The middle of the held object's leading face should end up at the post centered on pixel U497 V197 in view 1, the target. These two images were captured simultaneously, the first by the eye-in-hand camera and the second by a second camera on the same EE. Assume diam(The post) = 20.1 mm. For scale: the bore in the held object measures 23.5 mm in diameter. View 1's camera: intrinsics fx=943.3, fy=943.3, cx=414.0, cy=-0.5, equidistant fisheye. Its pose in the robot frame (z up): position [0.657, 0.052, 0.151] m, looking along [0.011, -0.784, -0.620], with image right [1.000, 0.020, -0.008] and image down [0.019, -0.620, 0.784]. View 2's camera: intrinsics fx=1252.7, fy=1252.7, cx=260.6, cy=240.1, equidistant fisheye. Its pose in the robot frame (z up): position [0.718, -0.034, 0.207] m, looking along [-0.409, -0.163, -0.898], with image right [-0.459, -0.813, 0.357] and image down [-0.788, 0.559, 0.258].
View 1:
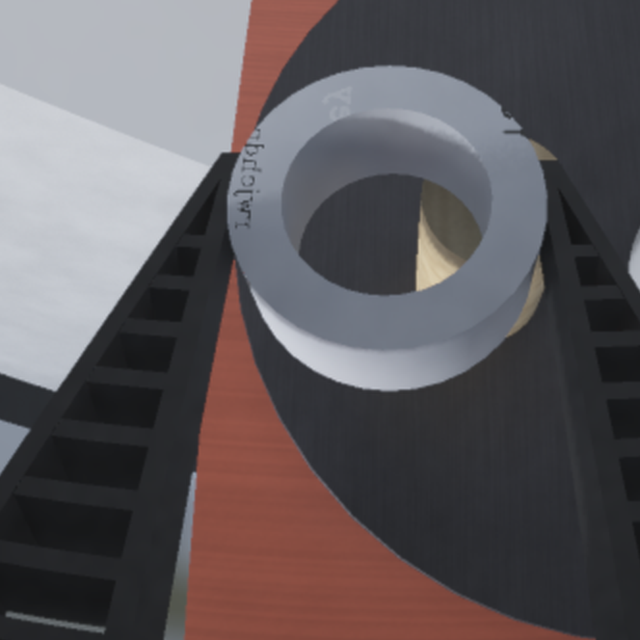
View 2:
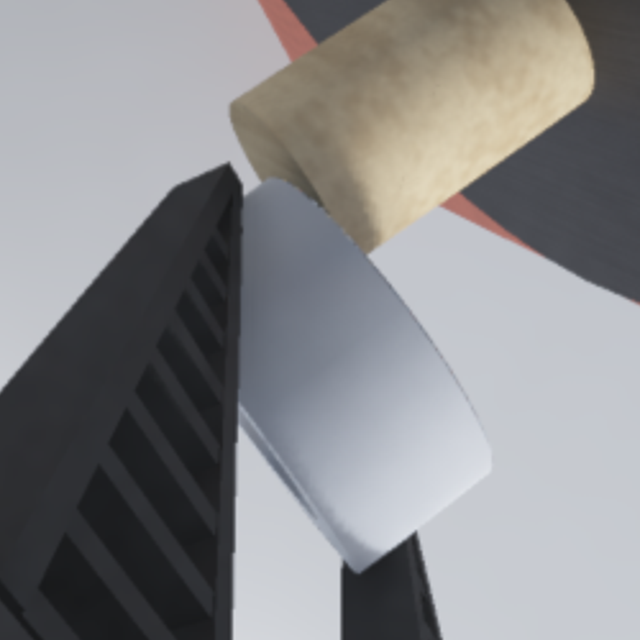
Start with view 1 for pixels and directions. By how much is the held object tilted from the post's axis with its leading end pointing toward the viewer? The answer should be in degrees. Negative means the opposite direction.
1

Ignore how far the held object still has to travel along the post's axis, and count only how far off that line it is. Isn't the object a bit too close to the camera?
Yes

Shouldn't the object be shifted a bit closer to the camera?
No

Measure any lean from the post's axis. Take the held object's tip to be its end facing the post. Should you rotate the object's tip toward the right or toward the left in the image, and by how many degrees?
Toward the left, 2°

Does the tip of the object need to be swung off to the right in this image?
No.
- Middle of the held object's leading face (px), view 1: x=391, y=255
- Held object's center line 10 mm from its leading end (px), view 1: x=388, y=220
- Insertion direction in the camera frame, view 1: [-0.02, 0.62, 0.78]
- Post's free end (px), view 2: x=286, y=187
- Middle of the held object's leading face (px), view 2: x=377, y=326
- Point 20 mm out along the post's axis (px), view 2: x=119, y=301
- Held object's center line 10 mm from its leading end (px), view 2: x=295, y=387
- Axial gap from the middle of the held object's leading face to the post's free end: 0.8 mm
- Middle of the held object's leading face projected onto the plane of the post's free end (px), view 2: x=384, y=321
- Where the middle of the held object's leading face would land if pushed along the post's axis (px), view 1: x=391, y=257
